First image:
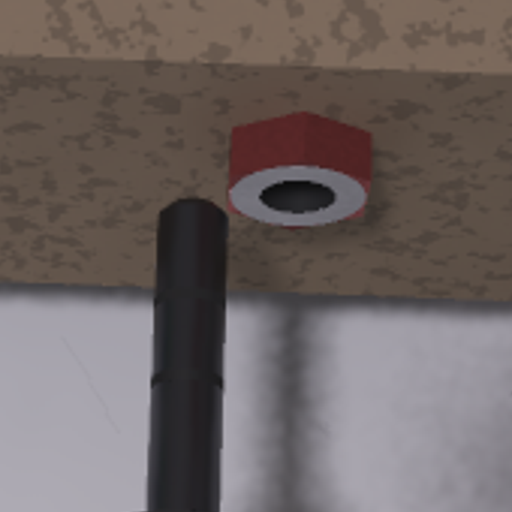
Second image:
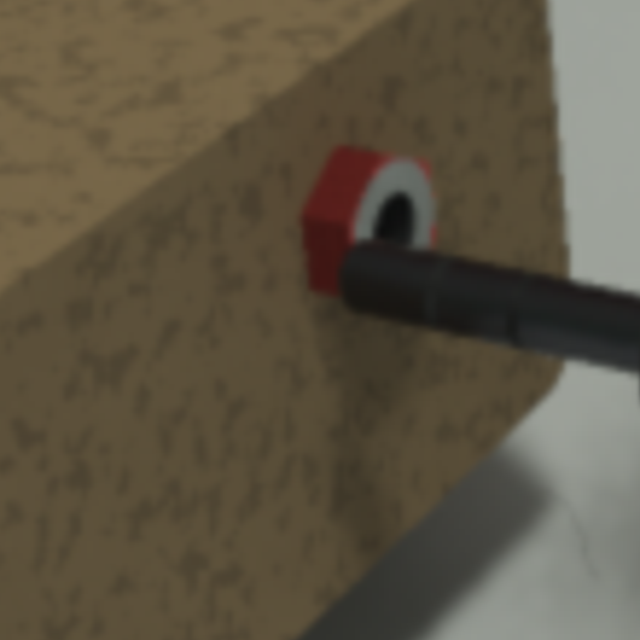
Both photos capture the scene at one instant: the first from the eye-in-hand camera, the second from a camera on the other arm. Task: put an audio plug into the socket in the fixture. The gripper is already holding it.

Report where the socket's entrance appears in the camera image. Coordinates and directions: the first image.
(297, 196)
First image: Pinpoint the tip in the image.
(193, 208)
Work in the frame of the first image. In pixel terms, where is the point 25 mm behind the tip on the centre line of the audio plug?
(184, 474)
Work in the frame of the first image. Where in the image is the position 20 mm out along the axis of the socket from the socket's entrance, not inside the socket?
(294, 404)
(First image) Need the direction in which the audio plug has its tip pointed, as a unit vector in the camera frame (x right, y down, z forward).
[0.04, -0.95, 0.32]
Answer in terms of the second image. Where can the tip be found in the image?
(352, 273)
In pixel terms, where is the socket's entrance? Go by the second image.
(393, 230)
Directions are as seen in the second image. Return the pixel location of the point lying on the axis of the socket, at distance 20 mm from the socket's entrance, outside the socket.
(601, 273)
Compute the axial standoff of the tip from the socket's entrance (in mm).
2 mm
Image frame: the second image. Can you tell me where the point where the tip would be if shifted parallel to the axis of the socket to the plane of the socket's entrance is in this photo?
(330, 268)
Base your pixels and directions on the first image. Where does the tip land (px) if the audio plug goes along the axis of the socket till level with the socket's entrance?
(194, 187)
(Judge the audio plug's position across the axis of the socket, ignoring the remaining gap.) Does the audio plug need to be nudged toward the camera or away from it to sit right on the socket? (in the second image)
Away from it
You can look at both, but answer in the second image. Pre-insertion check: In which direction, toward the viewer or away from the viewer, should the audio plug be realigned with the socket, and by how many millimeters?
Away from the viewer, 9 mm
